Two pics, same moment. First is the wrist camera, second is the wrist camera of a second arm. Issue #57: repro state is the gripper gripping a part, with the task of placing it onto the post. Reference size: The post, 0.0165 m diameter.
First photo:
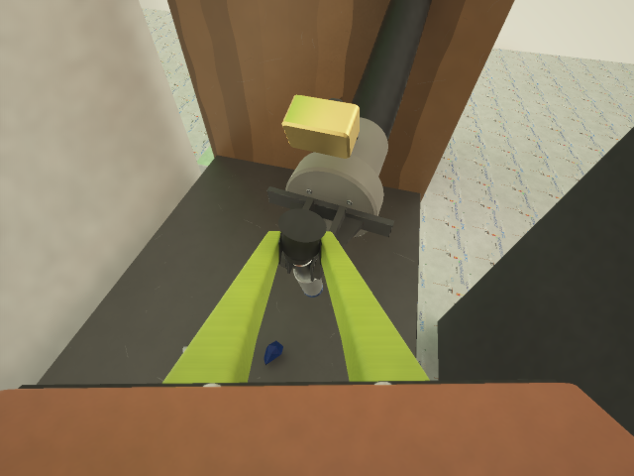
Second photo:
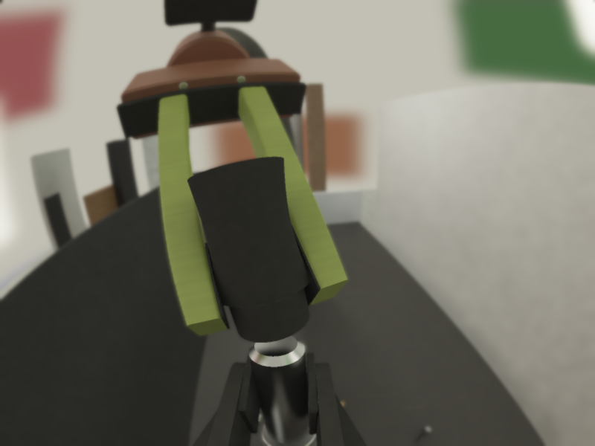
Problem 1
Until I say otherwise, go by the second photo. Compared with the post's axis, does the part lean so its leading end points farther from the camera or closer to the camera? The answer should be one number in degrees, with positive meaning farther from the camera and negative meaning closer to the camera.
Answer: 1
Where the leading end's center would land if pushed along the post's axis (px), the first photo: (300,253)

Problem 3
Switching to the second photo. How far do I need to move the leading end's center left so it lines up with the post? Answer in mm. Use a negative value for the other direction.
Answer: 0.0

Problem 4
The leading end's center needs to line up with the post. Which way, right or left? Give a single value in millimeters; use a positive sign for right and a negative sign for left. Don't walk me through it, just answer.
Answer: 0.0

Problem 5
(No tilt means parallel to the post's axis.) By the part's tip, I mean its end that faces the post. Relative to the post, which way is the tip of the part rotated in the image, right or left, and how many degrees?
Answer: Right, 9 degrees

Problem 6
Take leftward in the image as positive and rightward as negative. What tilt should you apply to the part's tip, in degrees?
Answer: 9°
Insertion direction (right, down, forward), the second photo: [0.06, 1.00, 0.08]
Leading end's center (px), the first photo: (299,250)
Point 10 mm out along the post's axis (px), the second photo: (272,314)
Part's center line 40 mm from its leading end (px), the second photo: (236,174)
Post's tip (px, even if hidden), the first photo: (300,254)
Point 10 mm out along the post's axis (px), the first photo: (298,249)
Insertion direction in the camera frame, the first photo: [0.07, 0.36, 0.93]
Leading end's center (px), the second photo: (273,321)
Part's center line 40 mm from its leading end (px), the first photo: (302,226)
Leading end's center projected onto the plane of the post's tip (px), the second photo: (276,344)
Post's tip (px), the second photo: (275,344)
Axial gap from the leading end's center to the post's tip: 7.7 mm

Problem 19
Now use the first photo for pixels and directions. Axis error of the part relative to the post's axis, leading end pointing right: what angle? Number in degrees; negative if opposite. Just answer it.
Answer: -8
